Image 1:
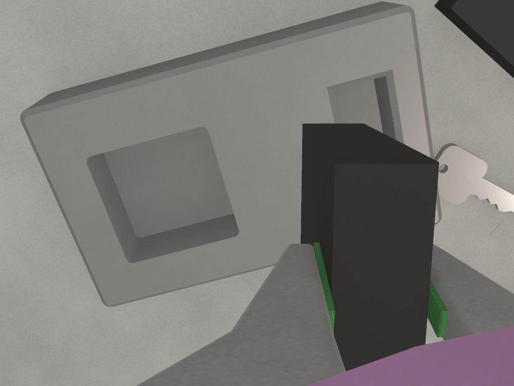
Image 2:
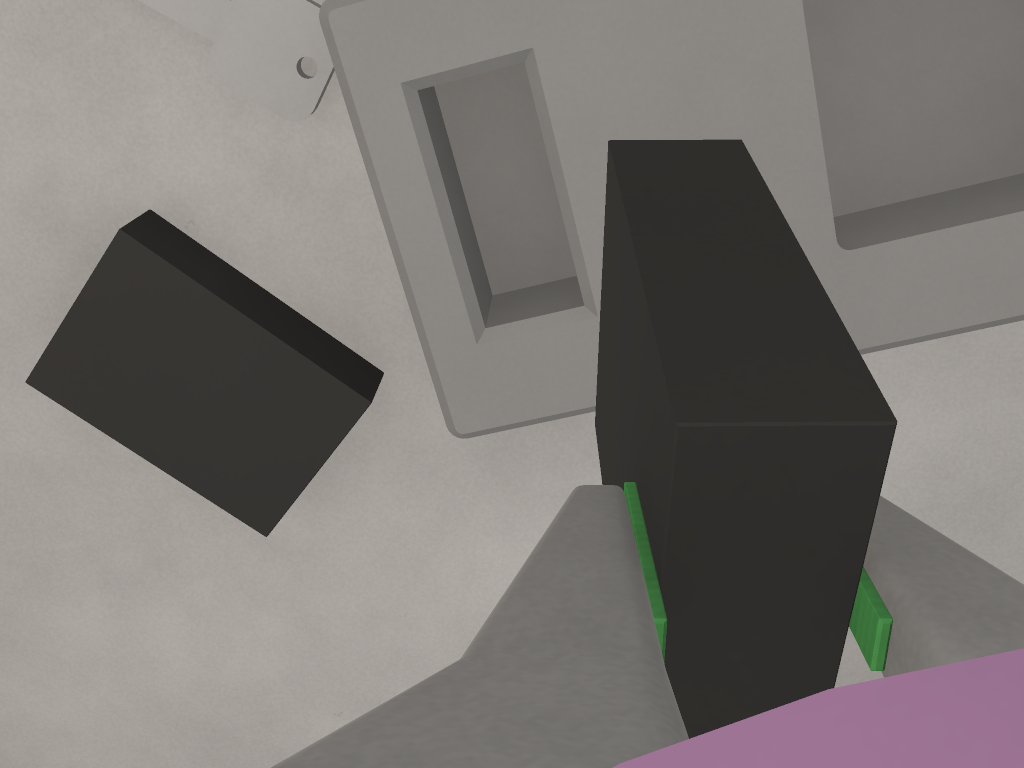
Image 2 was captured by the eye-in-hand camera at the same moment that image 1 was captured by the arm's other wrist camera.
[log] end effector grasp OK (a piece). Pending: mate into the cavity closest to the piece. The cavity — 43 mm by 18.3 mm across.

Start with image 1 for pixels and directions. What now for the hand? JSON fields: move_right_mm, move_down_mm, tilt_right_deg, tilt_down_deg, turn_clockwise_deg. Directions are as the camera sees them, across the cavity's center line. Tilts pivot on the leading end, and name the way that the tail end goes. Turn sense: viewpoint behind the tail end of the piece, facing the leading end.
{"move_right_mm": 23.0, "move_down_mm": -0.4, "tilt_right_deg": 3, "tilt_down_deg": 9, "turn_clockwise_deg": -15}
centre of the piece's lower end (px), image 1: (330, 200)
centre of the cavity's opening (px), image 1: (371, 143)
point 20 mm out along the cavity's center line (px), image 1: (387, 162)
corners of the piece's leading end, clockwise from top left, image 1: (302, 123), (363, 123), (357, 271), (300, 271)
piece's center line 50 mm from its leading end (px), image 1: (369, 271)
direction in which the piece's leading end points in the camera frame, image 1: [0.00, -0.23, 0.97]
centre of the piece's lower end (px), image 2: (662, 292)
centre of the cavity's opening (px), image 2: (503, 204)
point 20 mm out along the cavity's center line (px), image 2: (495, 236)
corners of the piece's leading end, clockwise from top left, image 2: (608, 139), (741, 138), (707, 422), (594, 423)
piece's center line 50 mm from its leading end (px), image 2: (734, 562)
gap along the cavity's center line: 47.4 mm
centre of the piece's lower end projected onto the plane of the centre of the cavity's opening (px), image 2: (639, 204)
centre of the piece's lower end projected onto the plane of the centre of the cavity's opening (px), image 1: (305, 146)
